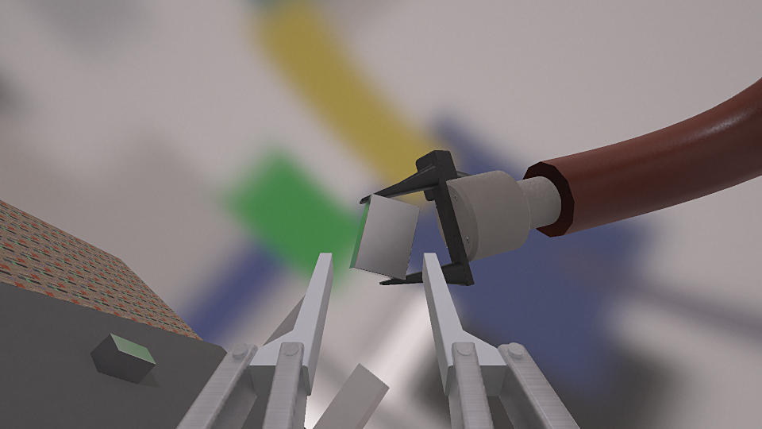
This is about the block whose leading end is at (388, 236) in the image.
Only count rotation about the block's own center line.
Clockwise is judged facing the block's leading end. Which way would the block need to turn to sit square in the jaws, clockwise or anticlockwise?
anticlockwise

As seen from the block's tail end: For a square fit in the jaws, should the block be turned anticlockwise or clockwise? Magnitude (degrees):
clockwise, 28 degrees

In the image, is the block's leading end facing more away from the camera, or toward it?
toward
